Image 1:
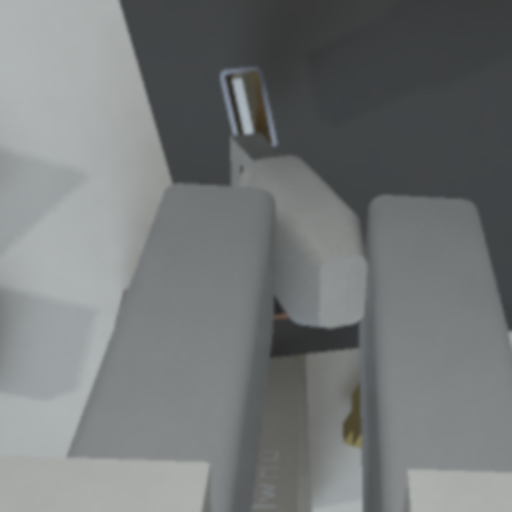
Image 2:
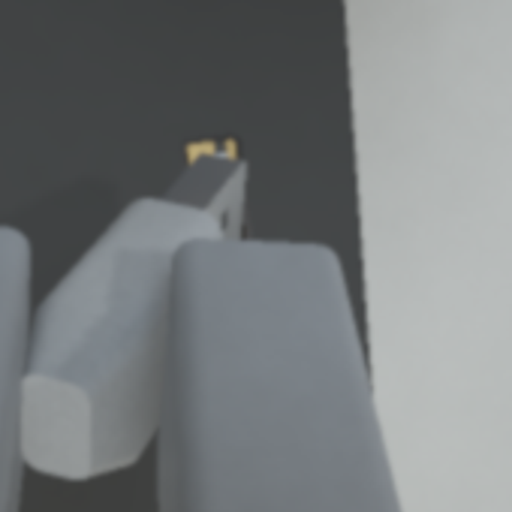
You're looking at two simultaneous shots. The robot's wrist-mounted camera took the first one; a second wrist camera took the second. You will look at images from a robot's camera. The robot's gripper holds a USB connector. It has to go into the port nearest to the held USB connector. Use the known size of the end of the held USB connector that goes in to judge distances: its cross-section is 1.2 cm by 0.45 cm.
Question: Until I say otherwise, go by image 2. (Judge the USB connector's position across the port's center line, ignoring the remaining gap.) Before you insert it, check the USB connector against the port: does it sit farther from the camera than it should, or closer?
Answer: Closer
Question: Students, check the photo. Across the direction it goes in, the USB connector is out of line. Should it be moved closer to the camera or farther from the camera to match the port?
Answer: Farther
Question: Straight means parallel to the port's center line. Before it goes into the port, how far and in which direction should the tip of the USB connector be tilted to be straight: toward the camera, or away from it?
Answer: 7° away from the camera
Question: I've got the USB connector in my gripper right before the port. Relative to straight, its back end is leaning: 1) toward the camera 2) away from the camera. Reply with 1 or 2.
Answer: 2
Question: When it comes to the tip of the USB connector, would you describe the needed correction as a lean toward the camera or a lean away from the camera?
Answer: Away
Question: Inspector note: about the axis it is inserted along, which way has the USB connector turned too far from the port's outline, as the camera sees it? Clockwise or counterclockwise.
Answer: clockwise
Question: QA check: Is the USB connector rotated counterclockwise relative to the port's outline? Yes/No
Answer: No
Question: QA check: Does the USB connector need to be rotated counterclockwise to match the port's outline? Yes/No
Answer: Yes
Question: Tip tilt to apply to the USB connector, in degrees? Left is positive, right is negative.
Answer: +22°
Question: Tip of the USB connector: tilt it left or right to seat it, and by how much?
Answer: Left by 22°
